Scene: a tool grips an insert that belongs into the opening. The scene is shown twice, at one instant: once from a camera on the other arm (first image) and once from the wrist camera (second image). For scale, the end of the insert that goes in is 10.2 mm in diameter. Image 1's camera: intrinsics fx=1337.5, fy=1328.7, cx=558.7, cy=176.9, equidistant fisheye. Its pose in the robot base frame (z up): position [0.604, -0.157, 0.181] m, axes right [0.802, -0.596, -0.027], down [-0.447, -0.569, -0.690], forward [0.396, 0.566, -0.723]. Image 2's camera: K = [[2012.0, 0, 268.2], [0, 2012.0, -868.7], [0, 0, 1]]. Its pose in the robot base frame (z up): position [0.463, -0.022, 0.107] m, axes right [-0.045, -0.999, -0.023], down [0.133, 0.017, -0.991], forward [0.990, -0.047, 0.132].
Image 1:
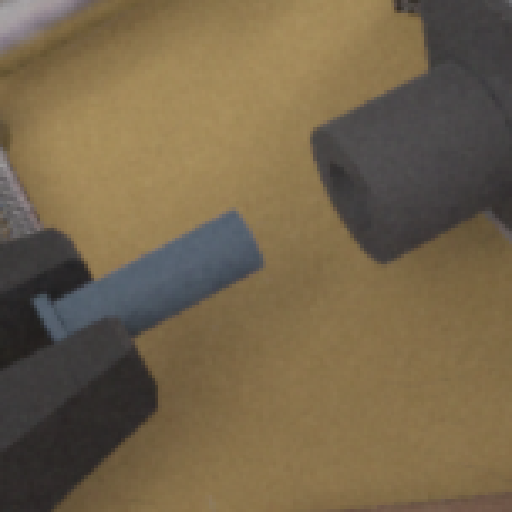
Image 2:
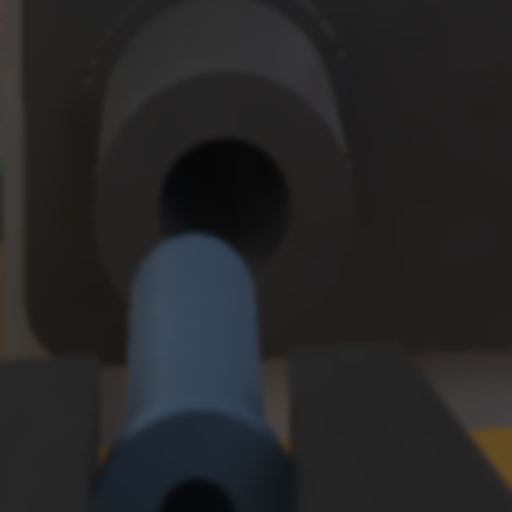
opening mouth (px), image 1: (349, 196)
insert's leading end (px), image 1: (247, 238)
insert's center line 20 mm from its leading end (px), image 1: (132, 300)
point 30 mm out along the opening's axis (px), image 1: (177, 288)
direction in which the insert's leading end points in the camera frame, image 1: [0.80, -0.45, 0.40]
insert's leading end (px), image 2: (192, 300)
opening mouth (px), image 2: (224, 208)
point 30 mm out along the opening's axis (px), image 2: (233, 363)
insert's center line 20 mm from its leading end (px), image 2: (194, 421)
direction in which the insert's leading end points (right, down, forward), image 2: [-0.04, 0.13, 0.99]
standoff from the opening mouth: 17 mm
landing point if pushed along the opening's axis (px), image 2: (191, 219)
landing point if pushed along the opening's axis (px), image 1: (340, 189)
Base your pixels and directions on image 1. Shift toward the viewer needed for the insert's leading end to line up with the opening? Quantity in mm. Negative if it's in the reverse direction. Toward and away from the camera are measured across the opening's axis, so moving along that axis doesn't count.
3
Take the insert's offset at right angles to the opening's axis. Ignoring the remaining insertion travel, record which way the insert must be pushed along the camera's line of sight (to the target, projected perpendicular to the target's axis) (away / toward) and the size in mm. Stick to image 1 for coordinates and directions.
Toward, 3 mm
